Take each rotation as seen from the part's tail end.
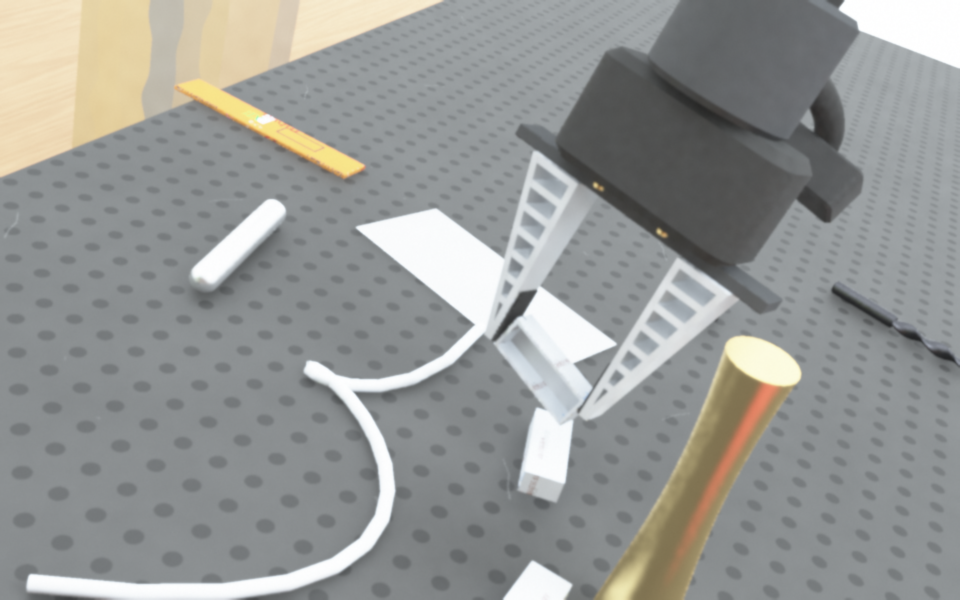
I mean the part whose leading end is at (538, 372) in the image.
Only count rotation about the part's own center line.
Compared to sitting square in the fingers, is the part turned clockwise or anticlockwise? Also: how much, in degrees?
anticlockwise, 13 deg
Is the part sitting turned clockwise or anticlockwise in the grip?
anticlockwise
